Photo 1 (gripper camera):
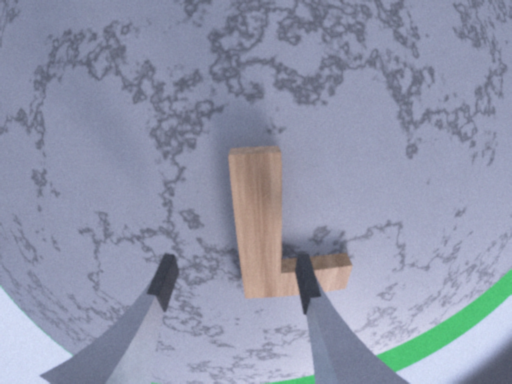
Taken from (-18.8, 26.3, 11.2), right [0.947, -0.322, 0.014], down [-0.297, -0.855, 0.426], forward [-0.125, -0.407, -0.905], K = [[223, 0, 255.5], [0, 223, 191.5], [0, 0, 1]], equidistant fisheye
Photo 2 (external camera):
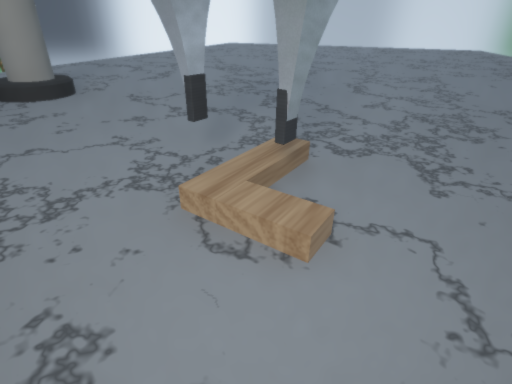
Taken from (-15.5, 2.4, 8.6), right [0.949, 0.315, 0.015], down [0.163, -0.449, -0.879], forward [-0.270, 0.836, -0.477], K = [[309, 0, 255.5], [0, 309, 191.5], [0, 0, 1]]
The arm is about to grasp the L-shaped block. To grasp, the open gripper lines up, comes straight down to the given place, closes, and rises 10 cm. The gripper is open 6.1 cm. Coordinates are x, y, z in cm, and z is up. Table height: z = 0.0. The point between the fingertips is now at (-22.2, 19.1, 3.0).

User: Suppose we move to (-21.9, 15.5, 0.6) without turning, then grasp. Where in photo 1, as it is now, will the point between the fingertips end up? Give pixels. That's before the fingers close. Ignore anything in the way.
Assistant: (260, 275)

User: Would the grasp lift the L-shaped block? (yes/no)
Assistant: no

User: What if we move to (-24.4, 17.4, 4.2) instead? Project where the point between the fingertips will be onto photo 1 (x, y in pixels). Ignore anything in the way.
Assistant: (209, 308)

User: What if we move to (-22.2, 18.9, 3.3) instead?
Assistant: (236, 271)
